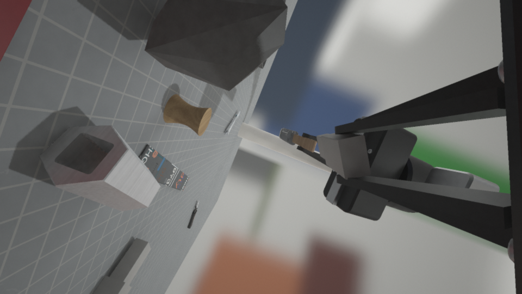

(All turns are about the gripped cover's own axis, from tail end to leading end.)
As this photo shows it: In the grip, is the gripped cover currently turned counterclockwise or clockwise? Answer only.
Counterclockwise
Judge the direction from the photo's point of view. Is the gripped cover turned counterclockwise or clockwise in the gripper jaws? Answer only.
Counterclockwise
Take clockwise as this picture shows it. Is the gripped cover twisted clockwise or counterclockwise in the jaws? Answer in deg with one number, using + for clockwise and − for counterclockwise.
-11
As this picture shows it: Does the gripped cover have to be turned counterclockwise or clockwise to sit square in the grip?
Clockwise
